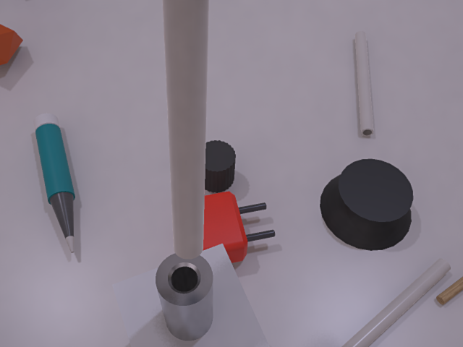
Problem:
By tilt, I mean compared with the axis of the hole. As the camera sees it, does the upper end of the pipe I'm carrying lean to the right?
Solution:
Yes

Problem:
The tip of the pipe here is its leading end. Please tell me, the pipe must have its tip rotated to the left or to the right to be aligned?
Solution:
To the right.

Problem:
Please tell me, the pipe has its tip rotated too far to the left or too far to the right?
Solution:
Too far to the left.

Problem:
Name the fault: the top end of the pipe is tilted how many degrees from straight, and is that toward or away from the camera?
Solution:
12 degrees away from the camera

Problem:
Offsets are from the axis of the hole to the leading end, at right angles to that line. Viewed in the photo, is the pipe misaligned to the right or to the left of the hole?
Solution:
Right
